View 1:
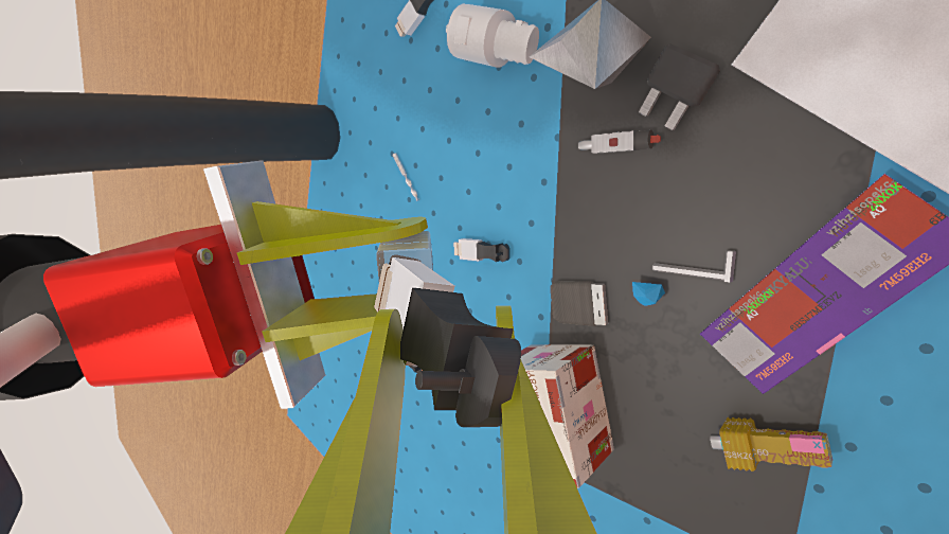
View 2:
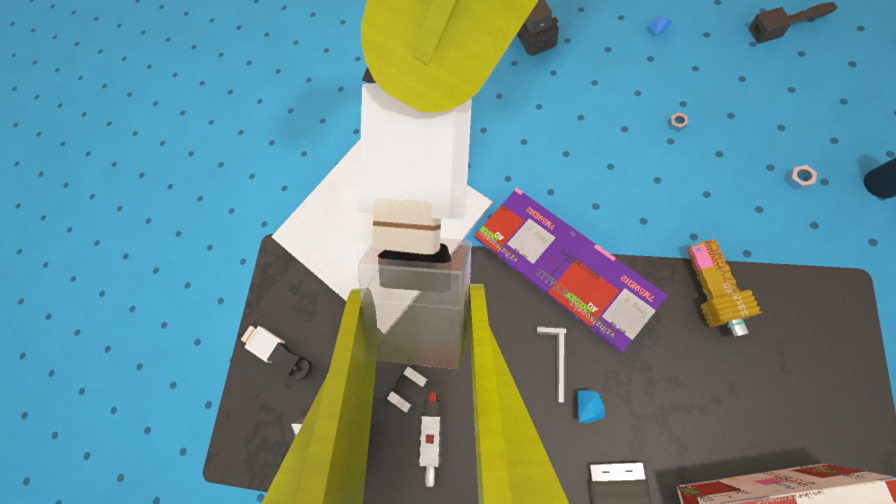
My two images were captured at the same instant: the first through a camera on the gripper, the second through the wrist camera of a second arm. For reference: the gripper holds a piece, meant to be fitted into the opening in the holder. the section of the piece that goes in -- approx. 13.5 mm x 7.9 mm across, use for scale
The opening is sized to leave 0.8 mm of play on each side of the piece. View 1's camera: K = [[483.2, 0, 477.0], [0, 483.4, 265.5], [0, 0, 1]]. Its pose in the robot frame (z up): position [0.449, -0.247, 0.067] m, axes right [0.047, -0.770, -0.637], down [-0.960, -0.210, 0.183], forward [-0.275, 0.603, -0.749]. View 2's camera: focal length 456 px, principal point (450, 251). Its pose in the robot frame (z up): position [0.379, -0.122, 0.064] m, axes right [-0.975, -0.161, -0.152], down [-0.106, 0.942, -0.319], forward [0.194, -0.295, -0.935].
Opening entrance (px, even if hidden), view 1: (406, 285)
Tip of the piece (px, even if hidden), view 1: (391, 287)
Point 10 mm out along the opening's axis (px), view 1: (406, 297)
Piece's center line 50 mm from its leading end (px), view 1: (463, 358)
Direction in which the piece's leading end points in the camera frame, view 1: [-0.43, -0.24, 0.87]
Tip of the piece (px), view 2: (410, 249)
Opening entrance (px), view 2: (417, 250)
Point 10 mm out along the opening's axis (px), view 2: (416, 205)
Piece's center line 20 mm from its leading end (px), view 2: (414, 147)
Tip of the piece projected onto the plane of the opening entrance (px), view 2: (410, 259)
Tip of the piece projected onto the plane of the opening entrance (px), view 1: (391, 284)
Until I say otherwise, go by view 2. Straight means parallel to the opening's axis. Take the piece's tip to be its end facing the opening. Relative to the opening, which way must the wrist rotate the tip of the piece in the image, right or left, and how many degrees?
Right, 4 degrees
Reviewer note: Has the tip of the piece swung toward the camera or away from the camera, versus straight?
The tip has swung 19° toward the camera.
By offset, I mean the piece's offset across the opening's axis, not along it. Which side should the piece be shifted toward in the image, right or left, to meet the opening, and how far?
Right, 1.5 mm
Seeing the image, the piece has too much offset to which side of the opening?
The left
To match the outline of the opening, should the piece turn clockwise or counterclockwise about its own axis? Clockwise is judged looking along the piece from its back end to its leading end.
Counterclockwise
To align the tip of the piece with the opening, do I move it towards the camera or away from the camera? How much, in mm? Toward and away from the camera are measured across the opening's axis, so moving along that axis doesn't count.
Away, 4.0 mm
